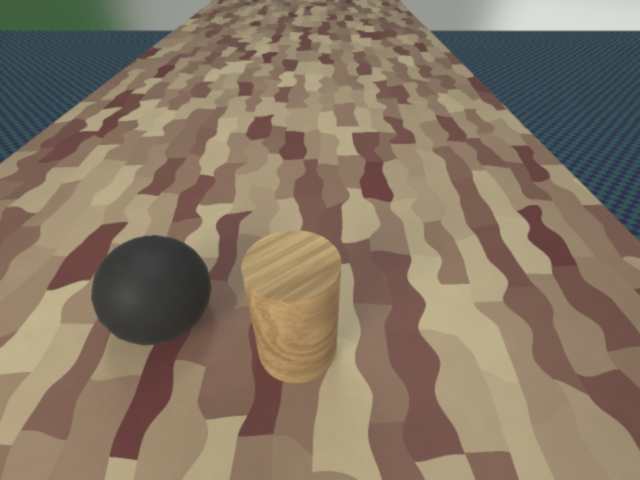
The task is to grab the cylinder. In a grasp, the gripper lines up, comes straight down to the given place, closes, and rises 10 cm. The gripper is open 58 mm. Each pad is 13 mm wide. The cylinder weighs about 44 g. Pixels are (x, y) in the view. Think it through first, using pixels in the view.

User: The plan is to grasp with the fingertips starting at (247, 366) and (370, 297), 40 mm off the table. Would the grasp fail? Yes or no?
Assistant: Way in: clear.
The fingers overlap it by 20 mm from their tips.
They meet a corner or a slope.
That's too steep for friction to hold.
Answer: Yes
